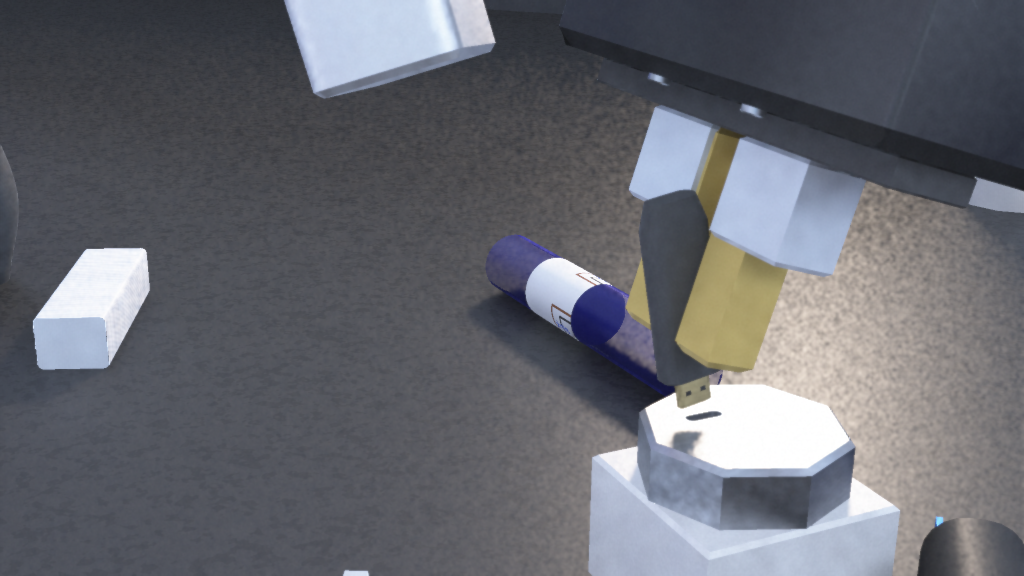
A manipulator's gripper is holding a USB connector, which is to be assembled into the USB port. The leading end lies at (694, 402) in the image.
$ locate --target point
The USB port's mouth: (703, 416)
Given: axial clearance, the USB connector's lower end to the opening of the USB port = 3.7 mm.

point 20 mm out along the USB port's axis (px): (709, 330)

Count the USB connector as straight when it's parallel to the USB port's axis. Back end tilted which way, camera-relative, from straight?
Toward the camera.
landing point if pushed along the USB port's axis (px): (693, 418)

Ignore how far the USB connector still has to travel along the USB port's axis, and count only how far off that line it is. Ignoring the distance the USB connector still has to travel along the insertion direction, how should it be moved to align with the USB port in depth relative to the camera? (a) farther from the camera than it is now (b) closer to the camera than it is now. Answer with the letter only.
a
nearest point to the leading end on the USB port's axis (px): (704, 400)
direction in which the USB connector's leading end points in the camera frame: [0.16, 0.92, 0.35]
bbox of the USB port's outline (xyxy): [685, 410, 722, 421]

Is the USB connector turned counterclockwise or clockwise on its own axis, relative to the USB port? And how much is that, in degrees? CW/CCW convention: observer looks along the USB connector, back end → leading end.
0 deg

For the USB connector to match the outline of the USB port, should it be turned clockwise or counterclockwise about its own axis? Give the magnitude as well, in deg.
0 deg

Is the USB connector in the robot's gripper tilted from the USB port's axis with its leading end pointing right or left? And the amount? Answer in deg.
9 deg right

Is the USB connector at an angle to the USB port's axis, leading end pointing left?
no

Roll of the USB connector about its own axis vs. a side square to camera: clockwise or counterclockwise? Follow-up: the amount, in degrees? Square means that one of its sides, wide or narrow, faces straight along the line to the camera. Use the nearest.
30 deg counterclockwise
